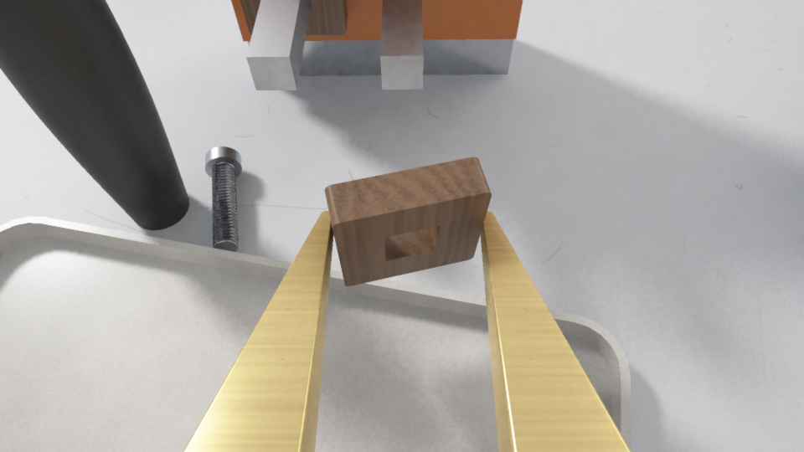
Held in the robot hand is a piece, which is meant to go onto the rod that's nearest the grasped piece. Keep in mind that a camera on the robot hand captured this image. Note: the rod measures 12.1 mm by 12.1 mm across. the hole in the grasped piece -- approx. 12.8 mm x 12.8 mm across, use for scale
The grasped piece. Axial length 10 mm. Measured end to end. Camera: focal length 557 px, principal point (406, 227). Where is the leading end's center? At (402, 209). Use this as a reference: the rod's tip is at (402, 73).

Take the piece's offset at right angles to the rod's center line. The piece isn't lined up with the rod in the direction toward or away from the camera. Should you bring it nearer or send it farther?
Nearer

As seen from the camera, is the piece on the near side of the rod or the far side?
far

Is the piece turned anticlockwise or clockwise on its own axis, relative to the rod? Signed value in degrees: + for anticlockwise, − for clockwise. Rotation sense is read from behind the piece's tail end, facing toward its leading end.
-1

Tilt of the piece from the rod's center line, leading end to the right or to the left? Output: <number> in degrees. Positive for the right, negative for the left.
-14

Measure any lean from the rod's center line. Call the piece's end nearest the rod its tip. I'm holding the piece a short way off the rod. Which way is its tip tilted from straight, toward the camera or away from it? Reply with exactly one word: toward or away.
toward

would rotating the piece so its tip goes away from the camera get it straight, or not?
yes

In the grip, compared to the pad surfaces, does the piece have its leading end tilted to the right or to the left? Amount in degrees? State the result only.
Left, 14°

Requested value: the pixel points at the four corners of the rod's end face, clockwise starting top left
(380, 56), (423, 55), (422, 89), (382, 89)

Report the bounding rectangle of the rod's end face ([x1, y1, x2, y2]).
[380, 55, 423, 89]

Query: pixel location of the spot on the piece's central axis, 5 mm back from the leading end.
(407, 227)

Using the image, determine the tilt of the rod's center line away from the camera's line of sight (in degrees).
39°

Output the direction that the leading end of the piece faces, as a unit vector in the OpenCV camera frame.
[-0.24, -0.86, 0.45]

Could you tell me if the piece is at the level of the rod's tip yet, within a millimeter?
No

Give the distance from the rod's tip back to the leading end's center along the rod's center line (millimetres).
47 mm

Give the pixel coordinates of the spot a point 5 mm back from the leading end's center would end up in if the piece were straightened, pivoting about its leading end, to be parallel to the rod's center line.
(402, 226)

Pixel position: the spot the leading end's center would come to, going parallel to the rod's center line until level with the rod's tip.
(402, 79)
